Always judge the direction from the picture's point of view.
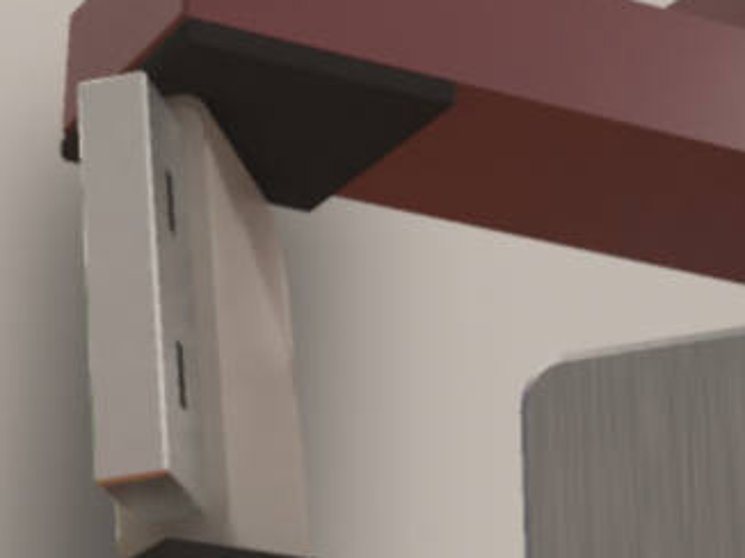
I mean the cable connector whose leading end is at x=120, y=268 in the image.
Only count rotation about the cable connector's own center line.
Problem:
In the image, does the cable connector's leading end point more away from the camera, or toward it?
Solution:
toward
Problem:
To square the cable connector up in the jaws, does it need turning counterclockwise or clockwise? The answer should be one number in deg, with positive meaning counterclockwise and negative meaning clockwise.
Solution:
-6
